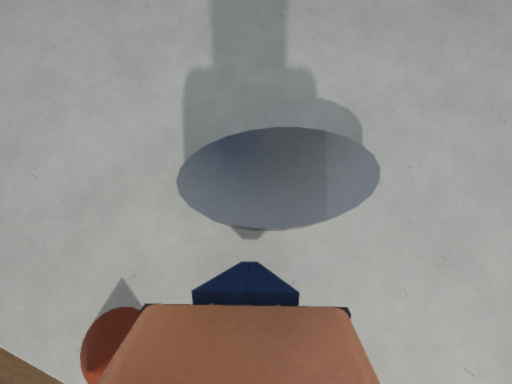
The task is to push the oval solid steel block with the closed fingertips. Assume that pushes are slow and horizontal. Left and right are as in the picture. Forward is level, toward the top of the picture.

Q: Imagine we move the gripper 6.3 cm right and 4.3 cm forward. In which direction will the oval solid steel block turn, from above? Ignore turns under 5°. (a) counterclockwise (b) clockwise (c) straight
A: a

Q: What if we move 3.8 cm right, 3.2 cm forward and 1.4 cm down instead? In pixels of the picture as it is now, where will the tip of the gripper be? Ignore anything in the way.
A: (296, 224)

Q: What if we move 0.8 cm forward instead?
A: (249, 254)
